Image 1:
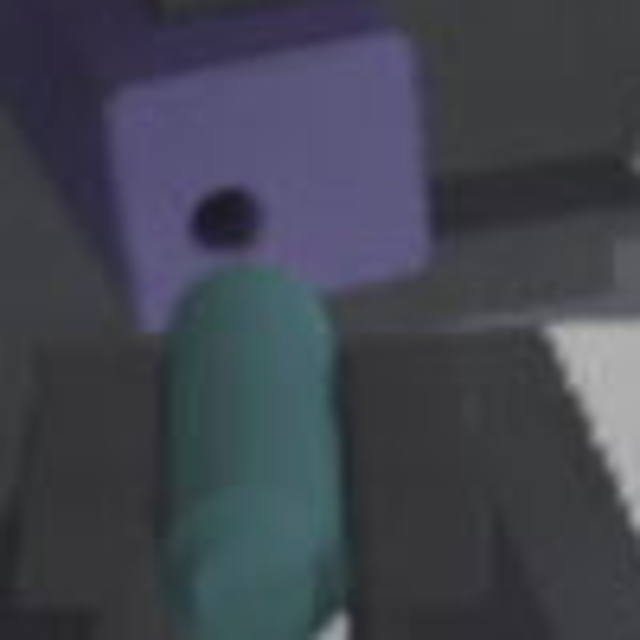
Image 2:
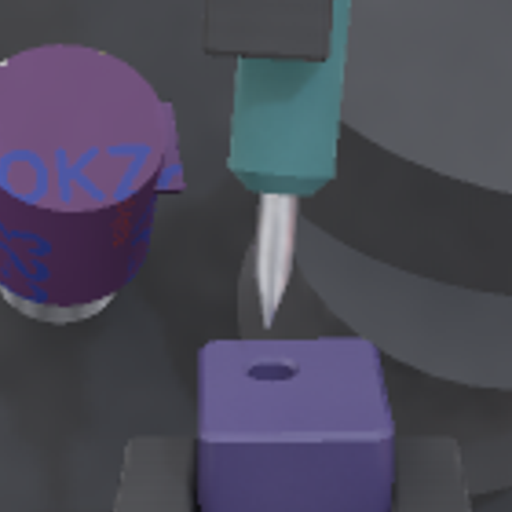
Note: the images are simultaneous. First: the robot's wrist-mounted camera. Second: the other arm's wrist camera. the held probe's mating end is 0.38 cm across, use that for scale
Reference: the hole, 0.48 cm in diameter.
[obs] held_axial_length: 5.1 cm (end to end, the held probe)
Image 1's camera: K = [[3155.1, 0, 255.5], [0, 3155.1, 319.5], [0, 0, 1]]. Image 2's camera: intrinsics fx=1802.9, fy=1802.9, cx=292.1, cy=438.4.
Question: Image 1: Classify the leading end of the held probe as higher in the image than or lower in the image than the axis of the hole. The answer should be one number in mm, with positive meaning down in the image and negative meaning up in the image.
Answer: 0
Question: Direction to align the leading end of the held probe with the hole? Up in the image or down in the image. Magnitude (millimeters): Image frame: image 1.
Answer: 0 mm
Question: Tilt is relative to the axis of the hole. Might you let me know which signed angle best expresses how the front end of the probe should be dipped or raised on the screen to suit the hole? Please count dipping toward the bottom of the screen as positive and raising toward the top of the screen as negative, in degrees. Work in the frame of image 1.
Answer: -4°
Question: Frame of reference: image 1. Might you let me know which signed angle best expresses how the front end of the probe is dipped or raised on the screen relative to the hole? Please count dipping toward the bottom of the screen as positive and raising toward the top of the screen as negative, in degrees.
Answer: +4°
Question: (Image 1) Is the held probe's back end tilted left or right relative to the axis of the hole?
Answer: Left
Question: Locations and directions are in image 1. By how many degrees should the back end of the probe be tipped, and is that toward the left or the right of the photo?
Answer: 16°, toward the right.
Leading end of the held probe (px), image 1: [246, 255]
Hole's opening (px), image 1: [227, 224]
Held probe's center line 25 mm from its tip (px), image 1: [249, 398]
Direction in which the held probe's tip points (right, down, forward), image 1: [-0.01, -0.36, 0.93]
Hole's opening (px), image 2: [270, 368]
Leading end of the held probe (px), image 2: [267, 326]
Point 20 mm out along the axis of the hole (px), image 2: [270, 177]
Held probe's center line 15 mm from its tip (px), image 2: [281, 173]
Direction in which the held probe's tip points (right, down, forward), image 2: [-0.09, 0.97, 0.21]
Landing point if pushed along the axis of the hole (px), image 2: [267, 368]
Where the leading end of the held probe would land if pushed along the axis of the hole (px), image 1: [227, 229]
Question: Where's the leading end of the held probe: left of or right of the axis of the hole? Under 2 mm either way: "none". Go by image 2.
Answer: none
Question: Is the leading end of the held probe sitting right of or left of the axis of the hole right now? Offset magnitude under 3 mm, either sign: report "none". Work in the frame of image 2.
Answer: none
